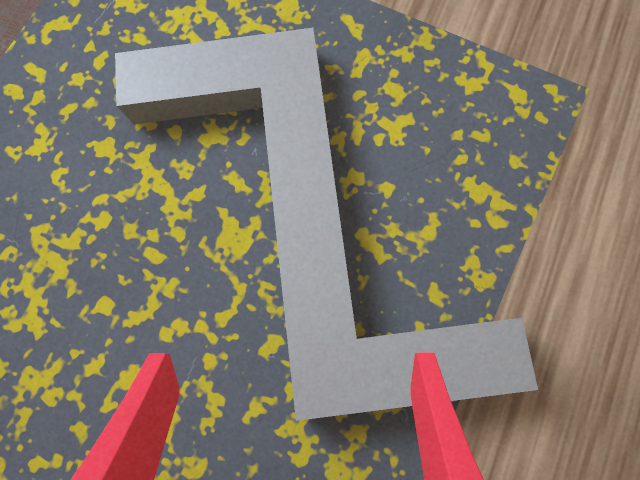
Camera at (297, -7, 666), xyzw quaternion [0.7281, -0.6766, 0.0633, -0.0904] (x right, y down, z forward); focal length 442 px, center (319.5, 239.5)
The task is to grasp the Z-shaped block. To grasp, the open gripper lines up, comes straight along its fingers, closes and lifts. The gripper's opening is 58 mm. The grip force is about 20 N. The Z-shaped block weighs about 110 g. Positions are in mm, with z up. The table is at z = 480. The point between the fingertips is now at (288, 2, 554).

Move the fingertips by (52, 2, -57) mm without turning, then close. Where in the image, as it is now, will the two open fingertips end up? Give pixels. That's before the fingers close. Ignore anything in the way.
(240, 224) and (386, 223)

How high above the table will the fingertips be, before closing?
17 mm

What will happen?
It's held firmly, and lifts cleanly.

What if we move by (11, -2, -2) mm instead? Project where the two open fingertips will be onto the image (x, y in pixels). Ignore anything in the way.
(193, 326) and (421, 325)

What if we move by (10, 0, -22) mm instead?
(206, 330) and (400, 330)
